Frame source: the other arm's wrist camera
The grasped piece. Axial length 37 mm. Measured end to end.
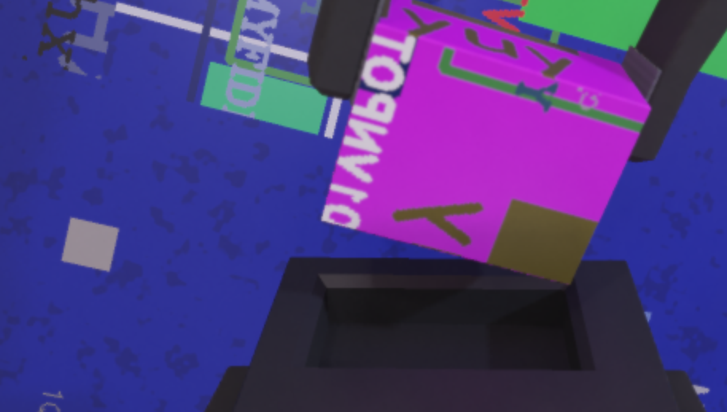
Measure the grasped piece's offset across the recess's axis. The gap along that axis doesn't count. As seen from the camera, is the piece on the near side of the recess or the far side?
far
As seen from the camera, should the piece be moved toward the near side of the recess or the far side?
near
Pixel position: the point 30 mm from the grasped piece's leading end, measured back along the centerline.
(498, 82)
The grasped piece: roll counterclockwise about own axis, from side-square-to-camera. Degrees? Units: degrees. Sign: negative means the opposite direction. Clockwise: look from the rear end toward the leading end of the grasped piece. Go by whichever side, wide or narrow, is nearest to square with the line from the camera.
10.8
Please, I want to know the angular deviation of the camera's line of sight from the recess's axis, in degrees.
53.8°
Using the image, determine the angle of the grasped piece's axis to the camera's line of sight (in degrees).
62.2°
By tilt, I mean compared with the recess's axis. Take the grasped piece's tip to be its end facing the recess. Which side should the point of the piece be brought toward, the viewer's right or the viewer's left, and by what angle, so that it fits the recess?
The viewer's right, 17.5°
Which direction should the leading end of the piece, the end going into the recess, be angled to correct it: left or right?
right
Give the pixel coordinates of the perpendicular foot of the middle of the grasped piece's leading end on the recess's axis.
(444, 247)
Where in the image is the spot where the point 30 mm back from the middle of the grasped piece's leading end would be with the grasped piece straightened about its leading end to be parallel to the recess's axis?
(447, 74)
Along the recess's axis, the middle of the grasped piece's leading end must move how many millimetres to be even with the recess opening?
16 mm
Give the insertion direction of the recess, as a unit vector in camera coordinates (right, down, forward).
[-0.01, 0.90, 0.44]
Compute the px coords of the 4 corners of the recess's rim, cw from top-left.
(325, 279), (565, 281), (582, 363), (303, 360)
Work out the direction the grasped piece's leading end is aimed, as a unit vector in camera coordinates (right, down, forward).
[-0.31, 0.86, 0.42]
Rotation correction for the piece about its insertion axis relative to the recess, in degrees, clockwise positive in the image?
+2.2
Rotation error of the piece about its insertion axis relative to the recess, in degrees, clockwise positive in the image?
-2.2
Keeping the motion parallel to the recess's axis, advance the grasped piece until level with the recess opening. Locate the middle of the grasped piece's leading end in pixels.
(447, 291)
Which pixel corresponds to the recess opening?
(444, 318)
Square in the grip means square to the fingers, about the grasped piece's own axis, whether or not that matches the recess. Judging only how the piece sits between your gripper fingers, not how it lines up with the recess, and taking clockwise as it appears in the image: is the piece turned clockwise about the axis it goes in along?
Yes
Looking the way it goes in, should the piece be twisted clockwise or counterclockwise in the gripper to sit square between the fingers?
It should be twisted counterclockwise in the gripper.
